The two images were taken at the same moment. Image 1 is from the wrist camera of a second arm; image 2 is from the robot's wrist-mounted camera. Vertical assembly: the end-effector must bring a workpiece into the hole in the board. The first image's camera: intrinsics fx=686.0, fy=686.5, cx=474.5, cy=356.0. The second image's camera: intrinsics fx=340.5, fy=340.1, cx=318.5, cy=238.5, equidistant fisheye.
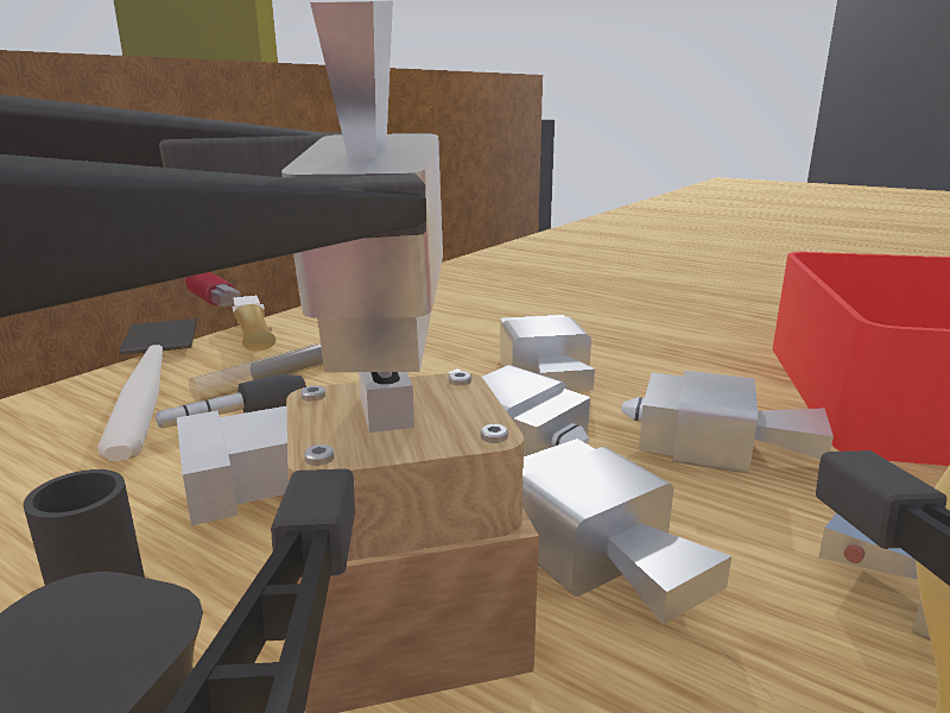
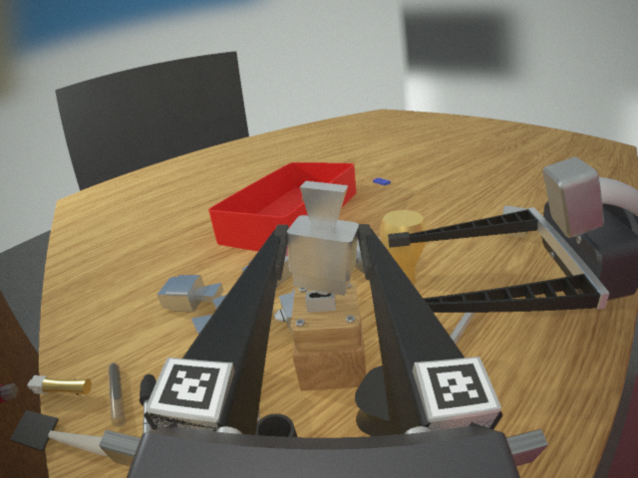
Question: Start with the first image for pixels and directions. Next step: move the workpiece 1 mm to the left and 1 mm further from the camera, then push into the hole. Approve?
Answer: No. Swing the workpiece's top 7° further from the camera, pivoting on its tip. Twist it 16° anticlockwise, as seen from its top. Then make that move, and guide it straight in.

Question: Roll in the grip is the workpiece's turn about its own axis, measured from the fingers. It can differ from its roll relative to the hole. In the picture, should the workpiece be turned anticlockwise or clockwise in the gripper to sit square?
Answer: anticlockwise
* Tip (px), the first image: (387, 371)
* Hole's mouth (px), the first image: (384, 371)
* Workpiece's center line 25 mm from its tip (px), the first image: (376, 248)
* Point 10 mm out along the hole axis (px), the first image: (381, 323)
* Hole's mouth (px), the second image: (320, 294)
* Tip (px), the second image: (322, 293)
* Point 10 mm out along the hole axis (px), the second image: (318, 280)
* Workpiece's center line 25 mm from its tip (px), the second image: (323, 256)
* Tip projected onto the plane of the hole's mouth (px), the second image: (322, 294)
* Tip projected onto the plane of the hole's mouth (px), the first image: (387, 374)

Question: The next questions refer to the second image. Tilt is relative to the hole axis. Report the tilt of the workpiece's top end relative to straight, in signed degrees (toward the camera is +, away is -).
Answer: +3°

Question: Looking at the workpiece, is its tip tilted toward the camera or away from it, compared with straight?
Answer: away
